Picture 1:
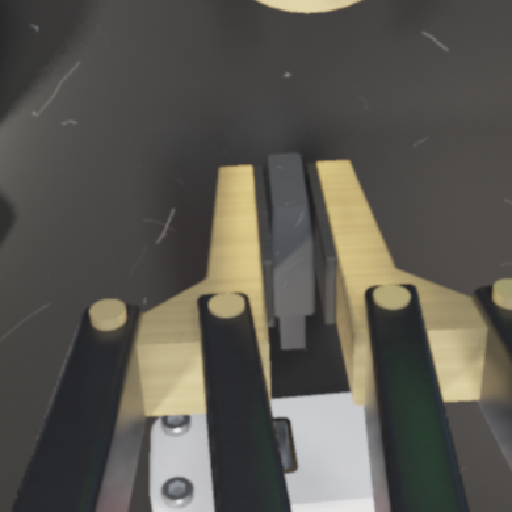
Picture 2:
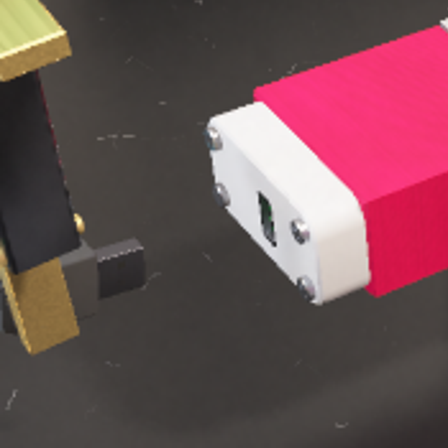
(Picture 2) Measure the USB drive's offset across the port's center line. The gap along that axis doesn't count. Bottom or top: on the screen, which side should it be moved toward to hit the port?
bottom
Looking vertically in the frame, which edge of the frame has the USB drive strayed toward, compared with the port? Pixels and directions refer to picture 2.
The top edge
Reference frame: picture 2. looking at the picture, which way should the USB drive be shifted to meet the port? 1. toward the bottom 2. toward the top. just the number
1
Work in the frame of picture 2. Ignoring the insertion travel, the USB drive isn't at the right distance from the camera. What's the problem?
It's too far from the camera.
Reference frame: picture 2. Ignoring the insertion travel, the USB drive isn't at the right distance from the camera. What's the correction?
Bring it closer to the camera.
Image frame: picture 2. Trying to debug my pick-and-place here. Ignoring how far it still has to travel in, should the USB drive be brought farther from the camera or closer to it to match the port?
Closer
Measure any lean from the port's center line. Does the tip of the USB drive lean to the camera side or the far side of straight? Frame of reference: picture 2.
It leans to the far side, by 4°.
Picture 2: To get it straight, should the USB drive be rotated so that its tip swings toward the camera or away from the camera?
Toward the camera
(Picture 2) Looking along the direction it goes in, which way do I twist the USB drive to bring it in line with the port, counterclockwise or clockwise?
Twist it 3° counterclockwise.
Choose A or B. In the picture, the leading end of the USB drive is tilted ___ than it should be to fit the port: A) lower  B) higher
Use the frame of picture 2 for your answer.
A
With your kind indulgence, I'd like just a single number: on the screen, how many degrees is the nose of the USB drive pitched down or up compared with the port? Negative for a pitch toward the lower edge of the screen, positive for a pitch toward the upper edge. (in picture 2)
-4°
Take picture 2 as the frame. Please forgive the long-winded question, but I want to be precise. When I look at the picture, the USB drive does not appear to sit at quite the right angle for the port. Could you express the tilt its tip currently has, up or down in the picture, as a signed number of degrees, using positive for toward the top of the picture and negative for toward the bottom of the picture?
-4°
